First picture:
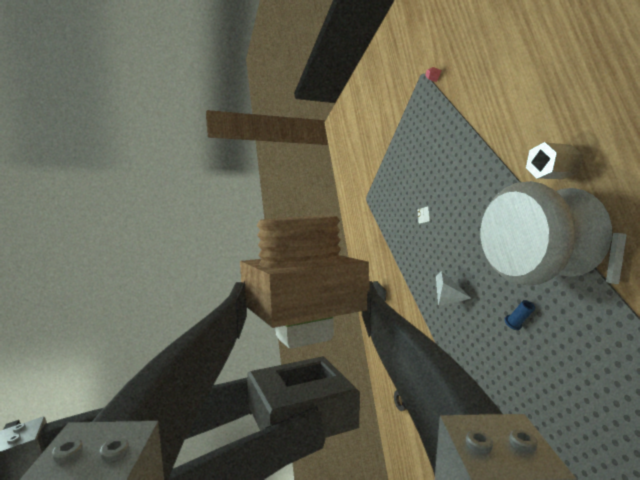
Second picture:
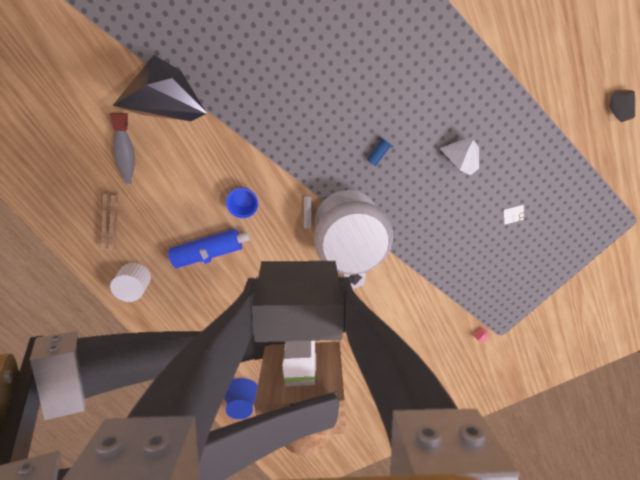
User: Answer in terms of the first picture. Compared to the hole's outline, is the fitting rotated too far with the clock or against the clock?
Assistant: against
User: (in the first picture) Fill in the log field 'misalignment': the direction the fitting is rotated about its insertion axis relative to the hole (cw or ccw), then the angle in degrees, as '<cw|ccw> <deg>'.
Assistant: ccw 2
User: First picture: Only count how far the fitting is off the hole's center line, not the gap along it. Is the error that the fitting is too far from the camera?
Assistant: No
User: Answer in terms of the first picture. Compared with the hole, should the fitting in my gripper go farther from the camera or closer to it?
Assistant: It should go farther from the camera.
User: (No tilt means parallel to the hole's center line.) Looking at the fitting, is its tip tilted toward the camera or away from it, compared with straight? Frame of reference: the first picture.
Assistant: toward
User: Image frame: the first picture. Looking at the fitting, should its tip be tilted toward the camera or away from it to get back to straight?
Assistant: away
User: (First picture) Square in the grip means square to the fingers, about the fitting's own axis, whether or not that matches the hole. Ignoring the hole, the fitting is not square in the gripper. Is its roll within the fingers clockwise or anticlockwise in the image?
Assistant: Anticlockwise
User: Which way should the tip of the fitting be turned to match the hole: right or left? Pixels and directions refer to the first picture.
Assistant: Left
